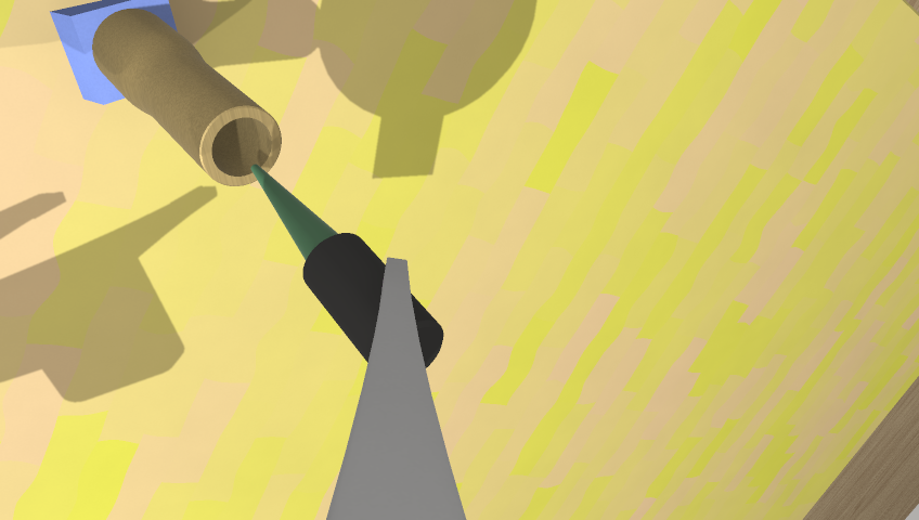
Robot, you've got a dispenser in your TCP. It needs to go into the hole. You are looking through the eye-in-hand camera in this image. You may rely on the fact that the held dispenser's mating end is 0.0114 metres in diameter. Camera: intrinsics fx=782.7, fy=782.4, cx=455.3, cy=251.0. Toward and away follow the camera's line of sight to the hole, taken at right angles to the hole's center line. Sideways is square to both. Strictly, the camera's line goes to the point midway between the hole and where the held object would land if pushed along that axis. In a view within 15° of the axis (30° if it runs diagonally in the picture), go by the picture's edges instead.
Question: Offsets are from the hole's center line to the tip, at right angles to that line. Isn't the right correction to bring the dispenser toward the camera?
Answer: Yes

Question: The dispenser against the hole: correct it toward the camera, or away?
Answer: toward the camera

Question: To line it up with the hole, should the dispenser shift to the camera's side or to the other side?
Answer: the camera's side

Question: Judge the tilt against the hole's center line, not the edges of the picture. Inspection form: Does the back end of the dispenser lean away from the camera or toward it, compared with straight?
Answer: The back end leans 5° away from the camera.

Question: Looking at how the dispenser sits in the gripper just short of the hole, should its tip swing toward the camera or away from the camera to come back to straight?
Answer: Its tip should swing 5° away from the camera.

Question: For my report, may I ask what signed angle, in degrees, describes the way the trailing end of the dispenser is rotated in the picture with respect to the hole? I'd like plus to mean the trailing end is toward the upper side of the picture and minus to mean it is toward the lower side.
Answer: -4°

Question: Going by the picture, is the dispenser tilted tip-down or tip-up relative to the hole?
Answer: tip-up

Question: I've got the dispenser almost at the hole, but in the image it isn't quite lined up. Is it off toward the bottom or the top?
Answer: bottom
